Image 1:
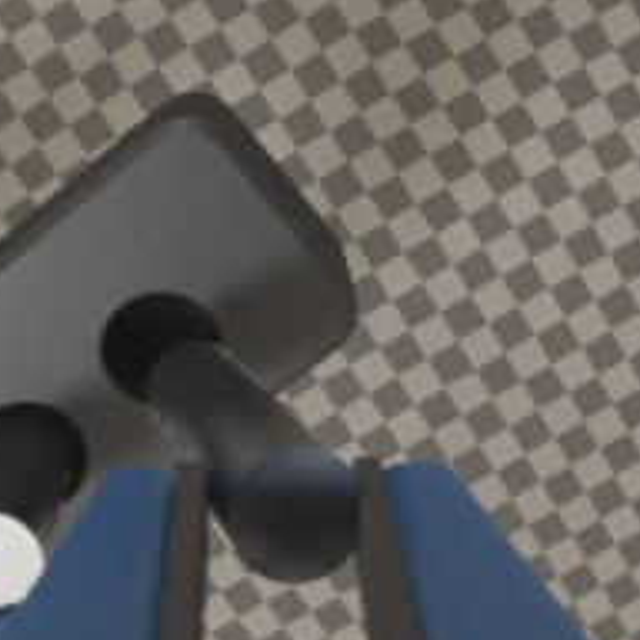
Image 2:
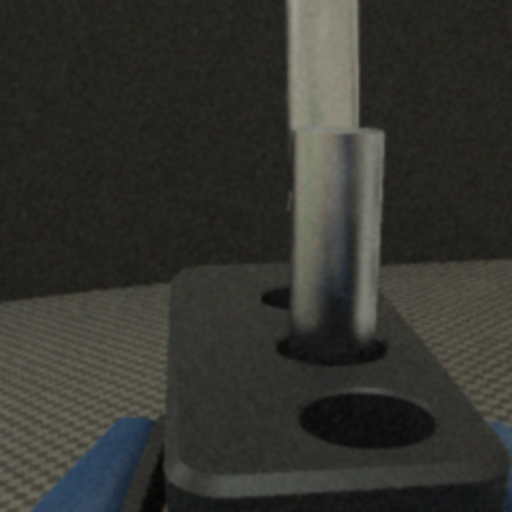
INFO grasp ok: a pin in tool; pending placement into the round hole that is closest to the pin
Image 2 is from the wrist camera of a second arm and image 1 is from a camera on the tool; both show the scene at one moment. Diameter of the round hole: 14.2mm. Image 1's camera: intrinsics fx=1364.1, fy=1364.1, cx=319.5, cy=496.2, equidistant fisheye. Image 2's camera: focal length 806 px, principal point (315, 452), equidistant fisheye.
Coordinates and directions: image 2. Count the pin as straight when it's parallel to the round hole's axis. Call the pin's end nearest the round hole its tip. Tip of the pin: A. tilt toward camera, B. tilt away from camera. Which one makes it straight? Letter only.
B
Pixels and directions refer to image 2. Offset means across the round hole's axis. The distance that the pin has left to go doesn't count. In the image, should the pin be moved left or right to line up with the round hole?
Left
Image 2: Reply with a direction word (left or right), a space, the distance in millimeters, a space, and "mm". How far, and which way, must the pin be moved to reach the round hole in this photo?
left 2 mm
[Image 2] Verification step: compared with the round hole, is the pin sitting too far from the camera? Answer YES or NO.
YES
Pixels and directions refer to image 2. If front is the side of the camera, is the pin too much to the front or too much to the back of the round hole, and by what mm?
Too much to the back, 4 mm.
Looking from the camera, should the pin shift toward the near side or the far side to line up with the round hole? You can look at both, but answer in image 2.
Near side
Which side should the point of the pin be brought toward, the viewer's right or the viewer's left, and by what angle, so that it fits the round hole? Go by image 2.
The viewer's left, 1.8°
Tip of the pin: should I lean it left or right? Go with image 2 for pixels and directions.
Left.
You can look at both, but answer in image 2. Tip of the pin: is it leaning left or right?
Right.
